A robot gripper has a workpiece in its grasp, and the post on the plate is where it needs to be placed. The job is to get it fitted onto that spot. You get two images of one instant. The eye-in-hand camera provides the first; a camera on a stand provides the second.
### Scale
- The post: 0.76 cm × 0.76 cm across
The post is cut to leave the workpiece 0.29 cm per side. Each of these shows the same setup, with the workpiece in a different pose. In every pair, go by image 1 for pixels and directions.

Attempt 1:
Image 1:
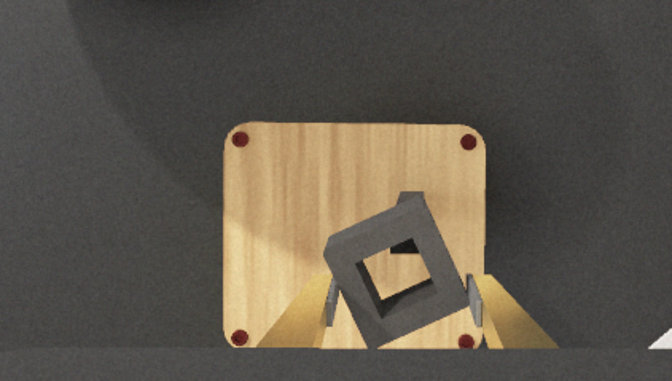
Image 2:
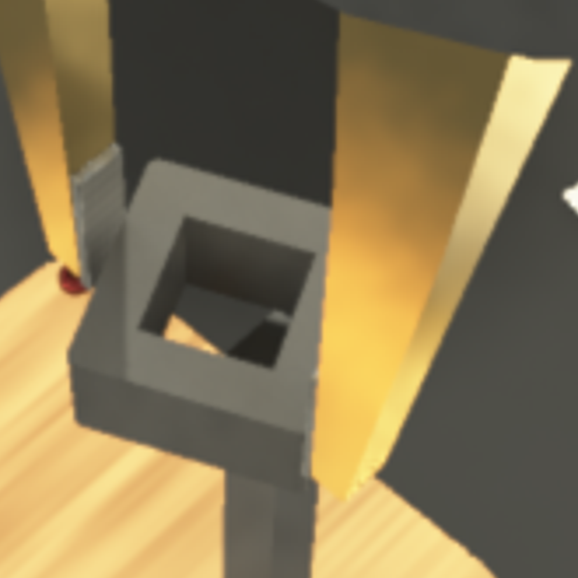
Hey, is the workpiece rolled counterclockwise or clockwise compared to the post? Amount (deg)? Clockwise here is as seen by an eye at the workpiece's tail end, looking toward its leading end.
Counterclockwise, 25.2°
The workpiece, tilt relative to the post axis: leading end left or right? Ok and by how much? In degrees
Left, 3.1°
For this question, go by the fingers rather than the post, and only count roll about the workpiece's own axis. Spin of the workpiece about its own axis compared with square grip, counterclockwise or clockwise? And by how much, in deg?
Counterclockwise, 25.2°
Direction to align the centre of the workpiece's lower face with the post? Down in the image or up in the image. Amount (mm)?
Up, 5.2 mm
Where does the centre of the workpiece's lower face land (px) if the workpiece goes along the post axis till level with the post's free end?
[396, 259]
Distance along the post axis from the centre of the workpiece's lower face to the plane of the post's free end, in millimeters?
2.4 mm

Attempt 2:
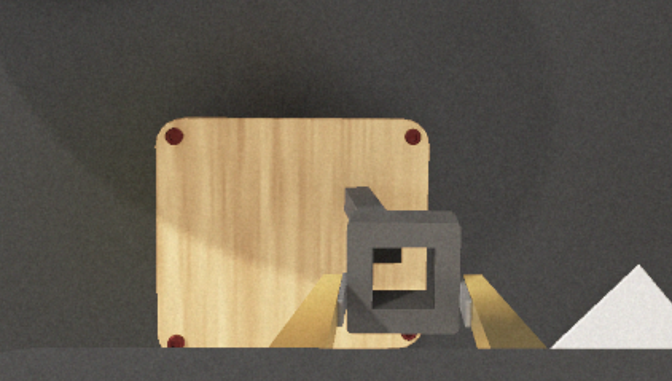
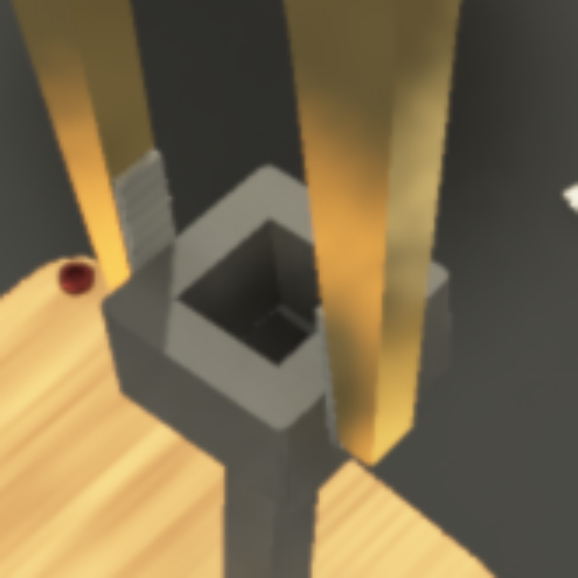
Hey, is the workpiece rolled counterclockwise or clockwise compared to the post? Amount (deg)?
Counterclockwise, 0.6°
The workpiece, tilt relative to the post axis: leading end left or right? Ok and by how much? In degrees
Right, 9.0°
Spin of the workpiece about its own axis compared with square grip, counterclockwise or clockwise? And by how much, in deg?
0.0°
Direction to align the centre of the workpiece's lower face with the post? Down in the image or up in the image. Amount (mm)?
Up, 2.9 mm
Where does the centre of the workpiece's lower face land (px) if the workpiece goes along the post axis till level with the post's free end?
[400, 259]
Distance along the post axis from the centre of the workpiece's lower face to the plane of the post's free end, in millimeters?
2.5 mm

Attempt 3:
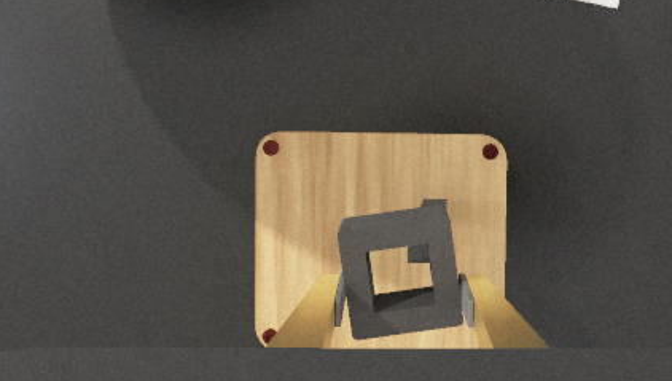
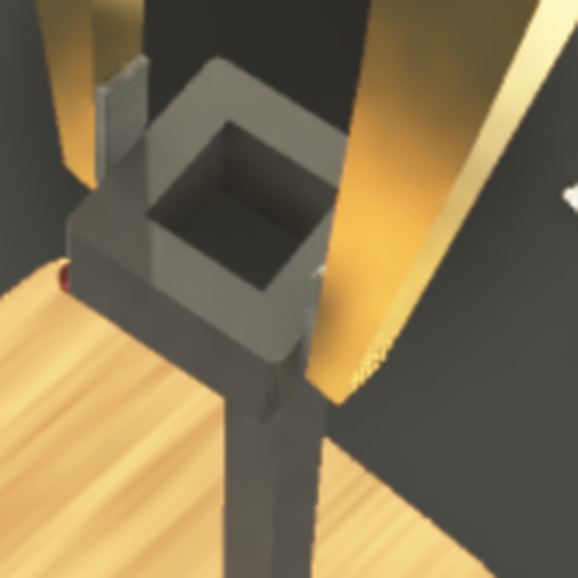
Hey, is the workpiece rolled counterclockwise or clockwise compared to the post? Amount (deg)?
Counterclockwise, 8.4°
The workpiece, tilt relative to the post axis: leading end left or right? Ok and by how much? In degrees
Left, 6.4°
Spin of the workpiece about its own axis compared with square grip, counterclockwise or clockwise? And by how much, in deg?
Counterclockwise, 8.4°
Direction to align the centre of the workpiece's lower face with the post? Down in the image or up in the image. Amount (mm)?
Up, 1.3 mm
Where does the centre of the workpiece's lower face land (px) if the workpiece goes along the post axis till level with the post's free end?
[404, 252]
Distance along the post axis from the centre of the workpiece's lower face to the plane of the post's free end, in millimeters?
10.7 mm

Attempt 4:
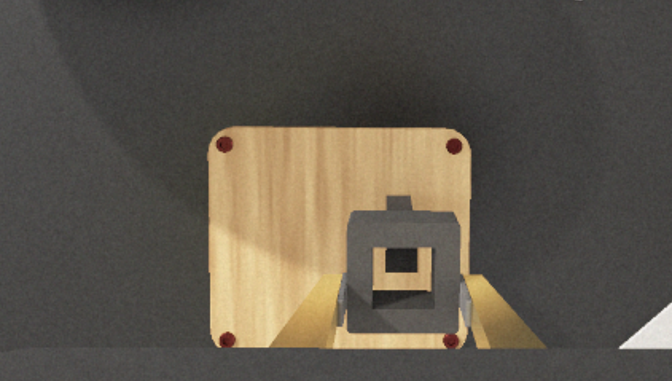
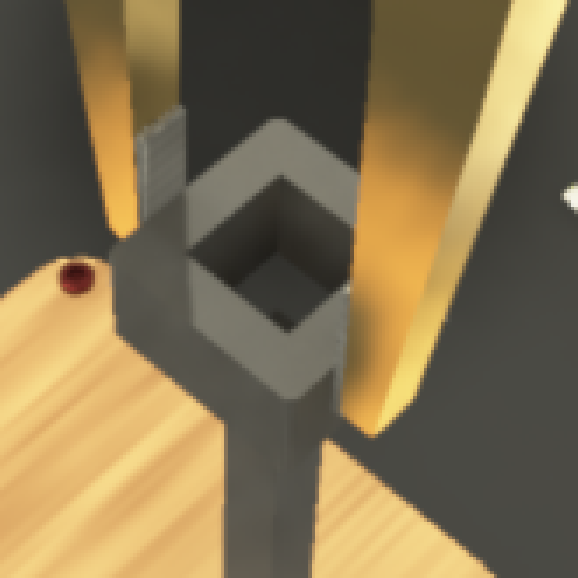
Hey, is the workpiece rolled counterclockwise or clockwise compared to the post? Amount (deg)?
0.0°
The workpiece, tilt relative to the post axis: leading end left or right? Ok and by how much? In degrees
0.0°
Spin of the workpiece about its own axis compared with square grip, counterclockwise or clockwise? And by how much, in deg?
0.0°
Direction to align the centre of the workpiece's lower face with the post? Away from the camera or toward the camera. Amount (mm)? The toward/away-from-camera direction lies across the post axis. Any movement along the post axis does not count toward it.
0.0 mm
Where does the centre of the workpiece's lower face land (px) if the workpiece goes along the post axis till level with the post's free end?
[401, 257]
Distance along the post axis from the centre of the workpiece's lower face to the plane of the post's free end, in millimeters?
4.4 mm

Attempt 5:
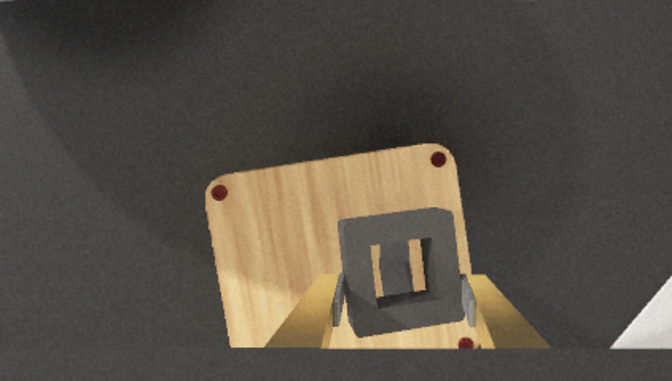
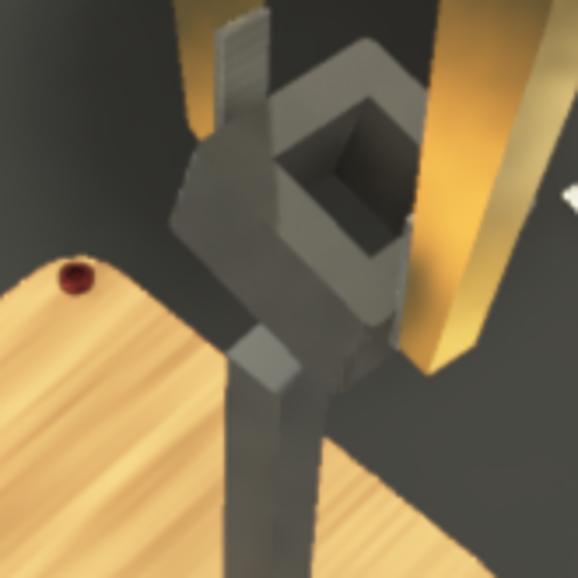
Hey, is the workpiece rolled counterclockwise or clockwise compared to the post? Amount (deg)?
Clockwise, 2.7°
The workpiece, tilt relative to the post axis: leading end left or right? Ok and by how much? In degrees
Left, 10.0°
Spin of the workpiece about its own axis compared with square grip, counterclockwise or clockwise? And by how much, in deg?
Counterclockwise, 7.1°
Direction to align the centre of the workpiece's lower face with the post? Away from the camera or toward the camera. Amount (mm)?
Away, 7.0 mm
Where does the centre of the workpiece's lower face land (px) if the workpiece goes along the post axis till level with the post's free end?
[393, 252]
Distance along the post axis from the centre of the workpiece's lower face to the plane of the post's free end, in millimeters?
11.2 mm

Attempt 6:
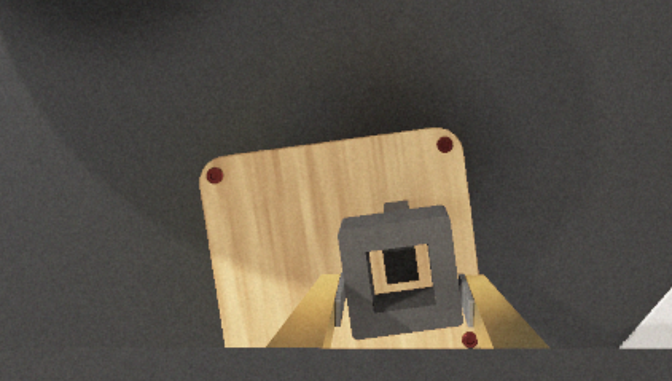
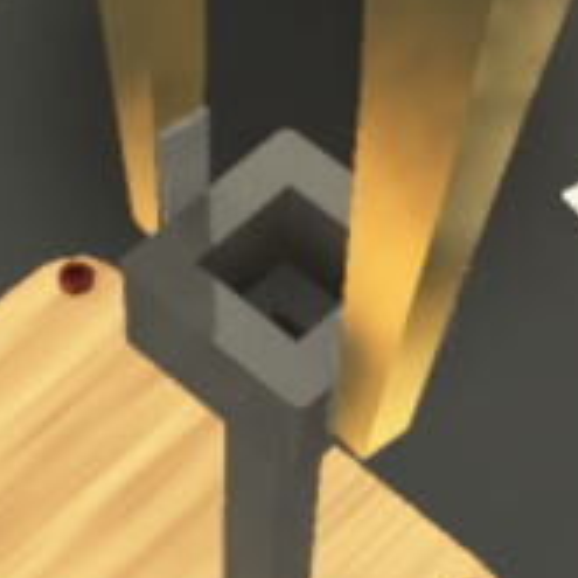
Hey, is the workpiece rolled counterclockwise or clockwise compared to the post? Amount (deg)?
0.0°
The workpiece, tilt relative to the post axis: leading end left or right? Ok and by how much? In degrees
0.0°
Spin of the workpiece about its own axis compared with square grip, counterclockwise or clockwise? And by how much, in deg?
Counterclockwise, 8.2°
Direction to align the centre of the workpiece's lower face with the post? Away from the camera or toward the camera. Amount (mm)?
Away, 1.5 mm
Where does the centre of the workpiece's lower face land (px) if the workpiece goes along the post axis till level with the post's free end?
[399, 260]
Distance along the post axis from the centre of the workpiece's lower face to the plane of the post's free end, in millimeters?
1.3 mm
